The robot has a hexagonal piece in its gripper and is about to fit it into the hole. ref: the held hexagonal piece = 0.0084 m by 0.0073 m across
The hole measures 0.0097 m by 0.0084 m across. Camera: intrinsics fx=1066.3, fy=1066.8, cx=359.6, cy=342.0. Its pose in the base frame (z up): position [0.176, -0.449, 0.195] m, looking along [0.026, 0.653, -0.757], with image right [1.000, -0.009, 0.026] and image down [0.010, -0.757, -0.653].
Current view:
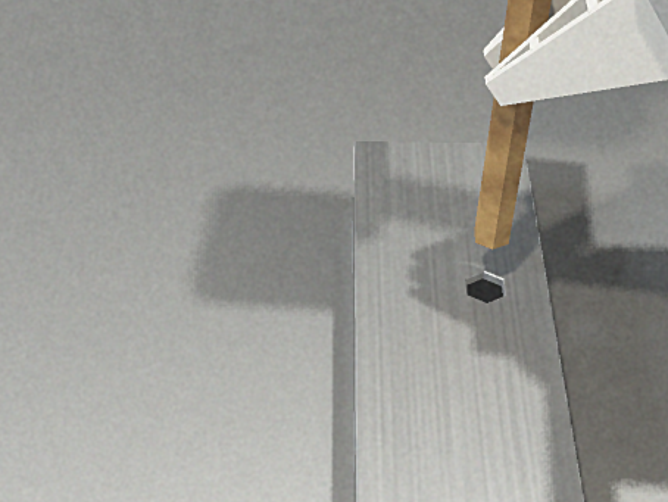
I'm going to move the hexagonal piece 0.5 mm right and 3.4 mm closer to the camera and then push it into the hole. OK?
Not yet. Tilt the hexagonal piece's top 6° closer to the camera, pivoting on its bottom. Then make that move, and slide it straight in.
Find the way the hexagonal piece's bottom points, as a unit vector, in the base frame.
[-0.02, -0.10, -1.00]
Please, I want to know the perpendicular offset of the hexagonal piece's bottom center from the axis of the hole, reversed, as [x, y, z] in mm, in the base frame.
[-0.2, -3.5, 0.0]
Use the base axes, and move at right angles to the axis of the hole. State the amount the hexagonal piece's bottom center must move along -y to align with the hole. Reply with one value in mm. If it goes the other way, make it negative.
3.5
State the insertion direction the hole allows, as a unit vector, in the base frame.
[0.00, 0.00, -1.00]
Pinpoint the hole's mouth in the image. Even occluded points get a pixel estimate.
x=485, y=286
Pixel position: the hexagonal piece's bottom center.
x=491, y=238
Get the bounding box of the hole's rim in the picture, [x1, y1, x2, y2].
[466, 272, 504, 301]
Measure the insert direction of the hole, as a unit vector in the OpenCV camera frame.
[-0.03, 0.65, 0.76]
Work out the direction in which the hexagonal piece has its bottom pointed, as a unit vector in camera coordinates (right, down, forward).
[-0.04, 0.72, 0.69]
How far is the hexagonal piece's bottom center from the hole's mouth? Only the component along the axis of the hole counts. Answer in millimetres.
11.6 mm
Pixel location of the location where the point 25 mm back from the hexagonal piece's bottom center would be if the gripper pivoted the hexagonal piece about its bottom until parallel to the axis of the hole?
x=505, y=149
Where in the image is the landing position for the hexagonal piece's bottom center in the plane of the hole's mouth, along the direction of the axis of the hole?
x=485, y=276
